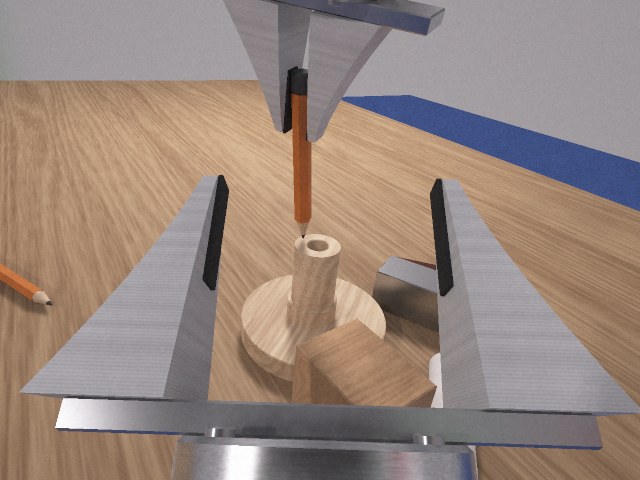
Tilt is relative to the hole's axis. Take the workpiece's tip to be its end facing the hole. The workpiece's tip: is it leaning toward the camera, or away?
away
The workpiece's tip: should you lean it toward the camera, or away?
toward
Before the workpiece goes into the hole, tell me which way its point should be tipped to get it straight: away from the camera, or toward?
Toward
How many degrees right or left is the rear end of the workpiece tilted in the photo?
4° left.
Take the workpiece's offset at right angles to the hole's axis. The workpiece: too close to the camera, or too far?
Too far
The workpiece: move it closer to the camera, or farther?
Closer
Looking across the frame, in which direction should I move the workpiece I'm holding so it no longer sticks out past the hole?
To the right.
